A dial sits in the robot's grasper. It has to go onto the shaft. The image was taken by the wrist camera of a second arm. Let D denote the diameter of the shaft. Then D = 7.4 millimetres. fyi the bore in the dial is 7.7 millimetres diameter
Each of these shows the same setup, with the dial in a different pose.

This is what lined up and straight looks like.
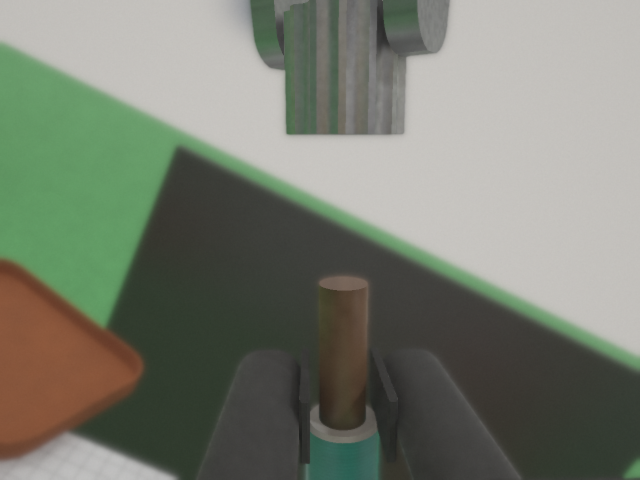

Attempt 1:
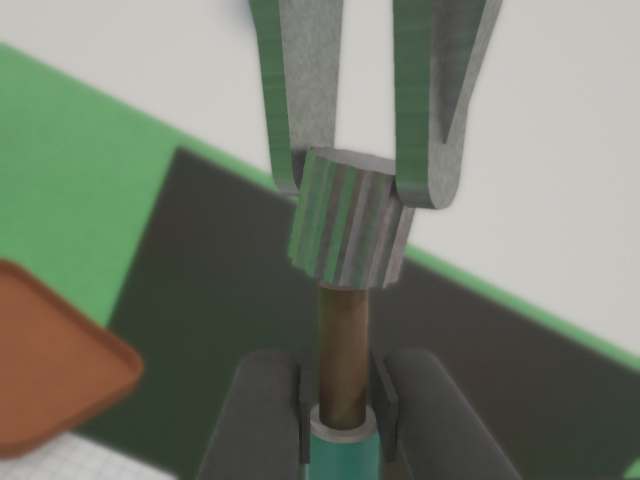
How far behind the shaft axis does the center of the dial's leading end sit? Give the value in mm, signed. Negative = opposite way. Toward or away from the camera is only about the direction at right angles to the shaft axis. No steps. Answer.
0.1
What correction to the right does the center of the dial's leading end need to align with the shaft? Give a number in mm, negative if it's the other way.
0.1
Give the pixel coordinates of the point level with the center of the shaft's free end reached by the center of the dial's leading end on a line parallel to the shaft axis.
(342, 282)
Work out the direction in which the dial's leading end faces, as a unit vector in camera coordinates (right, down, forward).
[-0.19, 0.93, 0.32]

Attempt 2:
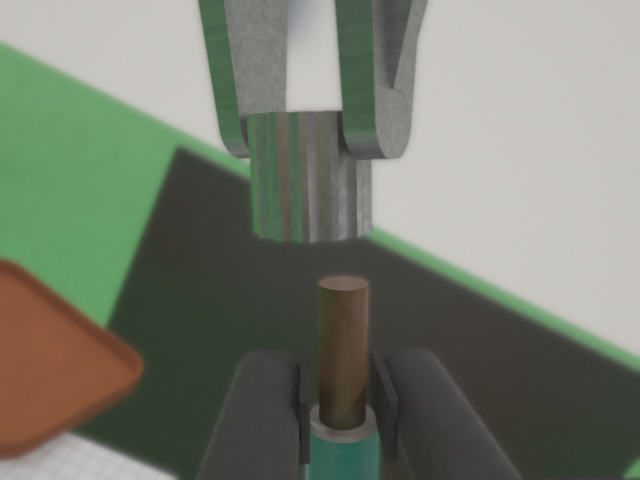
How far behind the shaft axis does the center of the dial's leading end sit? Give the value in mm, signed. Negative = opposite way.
-3.0
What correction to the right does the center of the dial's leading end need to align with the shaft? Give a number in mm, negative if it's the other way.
4.3
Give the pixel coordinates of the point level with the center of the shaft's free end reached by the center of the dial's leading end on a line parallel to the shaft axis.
(313, 288)
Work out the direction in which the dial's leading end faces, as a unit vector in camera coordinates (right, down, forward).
[0.03, 0.97, 0.22]

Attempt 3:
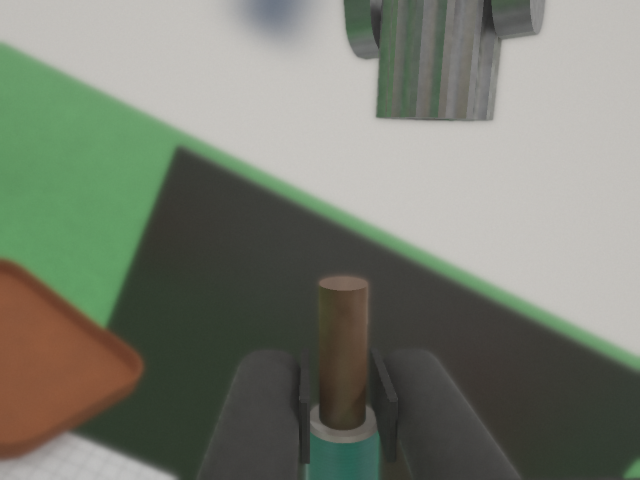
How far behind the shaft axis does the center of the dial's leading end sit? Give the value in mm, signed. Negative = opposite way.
3.9
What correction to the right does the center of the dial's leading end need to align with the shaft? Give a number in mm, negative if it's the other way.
-12.2
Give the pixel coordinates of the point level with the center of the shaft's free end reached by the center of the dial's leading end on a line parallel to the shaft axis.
(425, 278)
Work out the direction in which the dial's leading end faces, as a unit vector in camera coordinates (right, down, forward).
[-0.03, 0.97, 0.22]

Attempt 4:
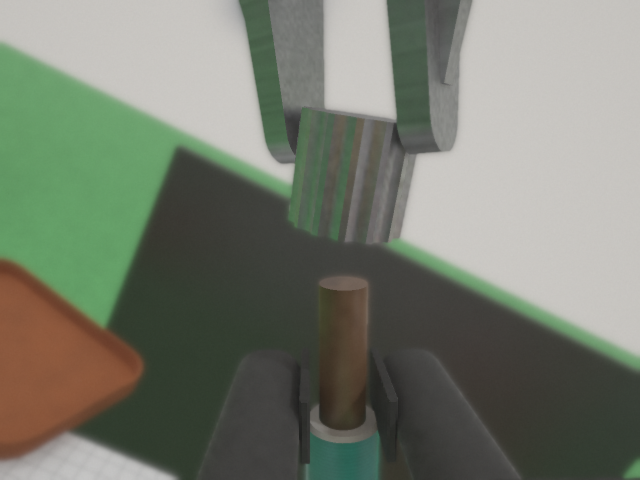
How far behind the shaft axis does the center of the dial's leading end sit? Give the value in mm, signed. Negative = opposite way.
0.1
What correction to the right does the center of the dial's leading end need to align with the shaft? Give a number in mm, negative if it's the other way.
0.0
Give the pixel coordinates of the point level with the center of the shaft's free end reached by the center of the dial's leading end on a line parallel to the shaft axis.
(343, 282)
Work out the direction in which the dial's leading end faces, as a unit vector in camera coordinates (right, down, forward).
[-0.14, 0.94, 0.30]

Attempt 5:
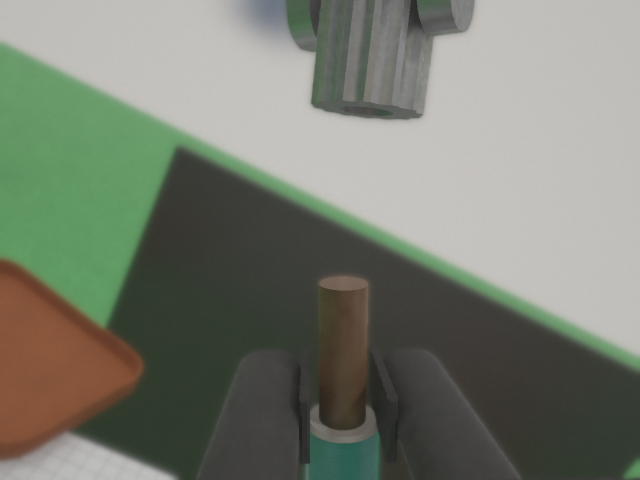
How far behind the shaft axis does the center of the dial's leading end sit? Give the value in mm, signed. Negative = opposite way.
3.8
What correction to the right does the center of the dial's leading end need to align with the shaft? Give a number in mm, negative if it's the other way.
-3.0
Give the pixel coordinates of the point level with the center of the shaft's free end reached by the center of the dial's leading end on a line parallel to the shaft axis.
(363, 276)
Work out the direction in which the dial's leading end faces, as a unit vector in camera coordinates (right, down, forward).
[-0.11, 0.99, 0.13]

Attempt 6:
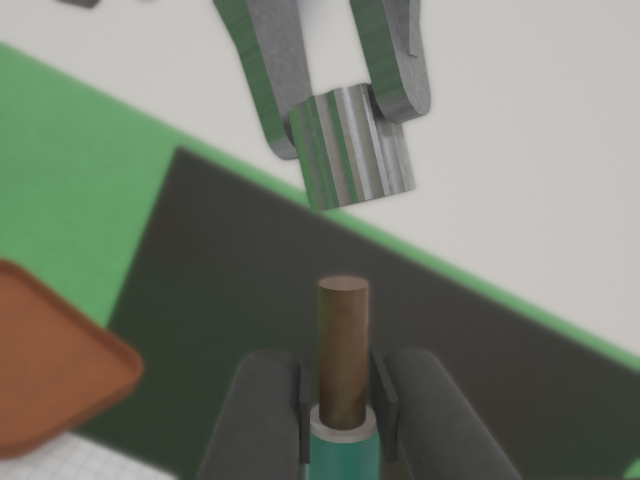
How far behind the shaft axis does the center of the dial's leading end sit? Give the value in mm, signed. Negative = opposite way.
4.7
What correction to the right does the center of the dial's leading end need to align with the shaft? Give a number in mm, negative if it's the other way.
-2.8
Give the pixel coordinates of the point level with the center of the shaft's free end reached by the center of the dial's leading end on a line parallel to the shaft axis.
(362, 274)
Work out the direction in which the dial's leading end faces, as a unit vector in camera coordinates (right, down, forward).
[0.23, 0.97, 0.04]

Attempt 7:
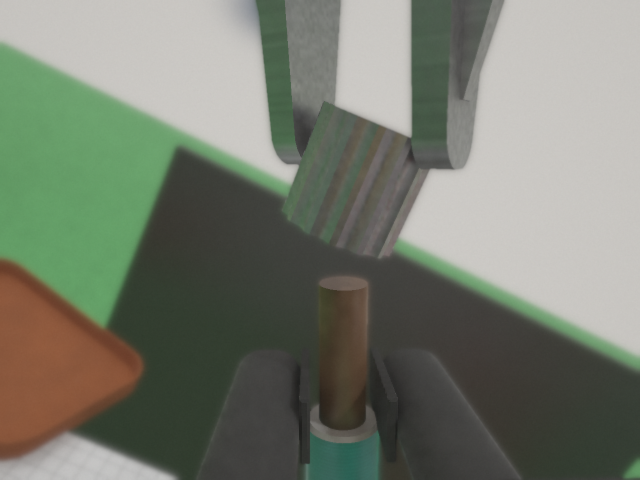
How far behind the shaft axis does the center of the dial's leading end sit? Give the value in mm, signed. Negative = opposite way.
-2.1
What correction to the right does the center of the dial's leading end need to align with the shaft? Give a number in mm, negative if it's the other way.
1.1
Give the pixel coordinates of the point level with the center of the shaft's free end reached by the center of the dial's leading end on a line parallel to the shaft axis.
(336, 287)
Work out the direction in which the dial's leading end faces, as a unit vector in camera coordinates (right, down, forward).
[-0.37, 0.89, 0.27]
